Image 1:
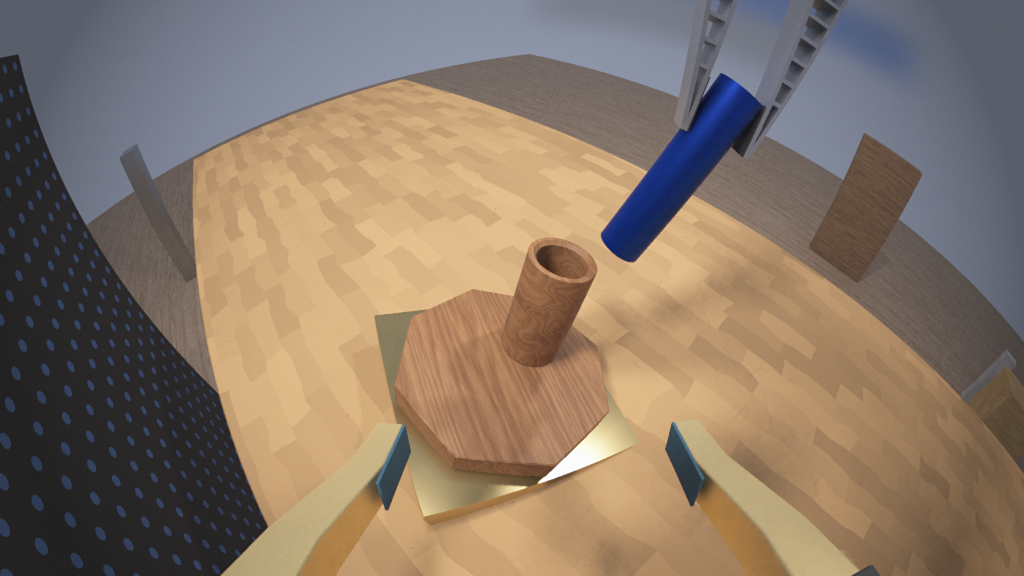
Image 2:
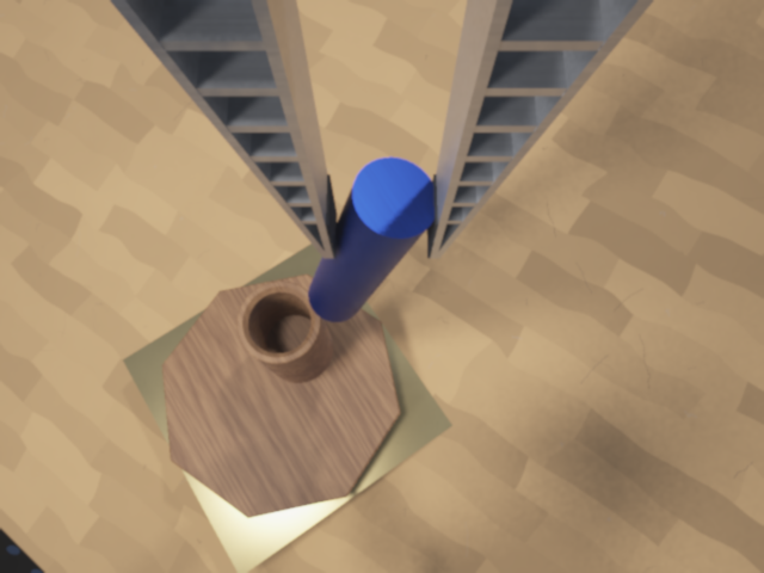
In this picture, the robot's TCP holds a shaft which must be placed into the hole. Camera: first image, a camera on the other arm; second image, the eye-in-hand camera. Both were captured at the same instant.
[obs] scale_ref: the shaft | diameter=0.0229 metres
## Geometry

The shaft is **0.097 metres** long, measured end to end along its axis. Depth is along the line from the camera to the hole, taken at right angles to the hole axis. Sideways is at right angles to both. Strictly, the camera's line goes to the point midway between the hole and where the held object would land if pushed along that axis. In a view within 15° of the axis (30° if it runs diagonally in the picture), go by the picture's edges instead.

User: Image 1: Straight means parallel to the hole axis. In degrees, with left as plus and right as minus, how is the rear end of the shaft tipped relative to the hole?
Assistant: -13°
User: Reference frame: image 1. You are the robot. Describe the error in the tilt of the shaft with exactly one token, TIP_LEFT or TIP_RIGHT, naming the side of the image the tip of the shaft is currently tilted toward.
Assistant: TIP_LEFT
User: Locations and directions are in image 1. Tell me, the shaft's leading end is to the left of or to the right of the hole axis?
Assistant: right
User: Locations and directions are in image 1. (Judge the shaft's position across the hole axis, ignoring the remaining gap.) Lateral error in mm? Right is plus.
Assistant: 23.1 mm
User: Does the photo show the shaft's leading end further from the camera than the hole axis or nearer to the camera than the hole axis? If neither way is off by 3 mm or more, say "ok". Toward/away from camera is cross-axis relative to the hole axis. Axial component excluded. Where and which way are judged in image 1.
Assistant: further
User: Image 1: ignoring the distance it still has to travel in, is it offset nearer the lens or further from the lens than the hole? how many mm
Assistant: further from the lens, 12.9 mm
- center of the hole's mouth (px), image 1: (563, 258)
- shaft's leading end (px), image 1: (619, 246)
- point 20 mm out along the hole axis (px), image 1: (576, 224)
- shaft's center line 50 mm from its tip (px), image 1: (680, 169)
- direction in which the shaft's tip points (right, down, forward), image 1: [-0.44, 0.64, 0.63]
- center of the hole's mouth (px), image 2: (278, 321)
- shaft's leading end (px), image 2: (335, 295)
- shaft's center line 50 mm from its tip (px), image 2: (359, 256)
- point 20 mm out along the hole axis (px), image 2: (270, 309)
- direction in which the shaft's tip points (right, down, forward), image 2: [-0.23, 0.29, 0.93]
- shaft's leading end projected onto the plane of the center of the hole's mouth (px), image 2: (337, 302)
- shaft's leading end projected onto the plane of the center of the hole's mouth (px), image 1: (610, 264)
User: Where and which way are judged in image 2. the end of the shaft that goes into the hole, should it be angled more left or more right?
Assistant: right
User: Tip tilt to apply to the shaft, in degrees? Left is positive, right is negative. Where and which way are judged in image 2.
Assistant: -12°
